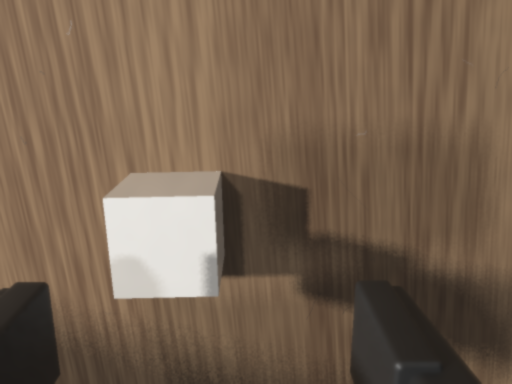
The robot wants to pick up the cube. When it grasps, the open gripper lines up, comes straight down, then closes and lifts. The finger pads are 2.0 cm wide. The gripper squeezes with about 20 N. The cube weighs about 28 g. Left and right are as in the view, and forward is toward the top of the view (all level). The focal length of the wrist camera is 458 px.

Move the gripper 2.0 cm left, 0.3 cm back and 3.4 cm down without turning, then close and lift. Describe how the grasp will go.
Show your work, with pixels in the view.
Open fingertips: [35, 272] and [256, 271]
Their height above the table: 3.7 cm
Way in: clear.
Between the pads: nothing. They close 0.5 cm short of it.
Answer: The fingers miss it, and close on air.
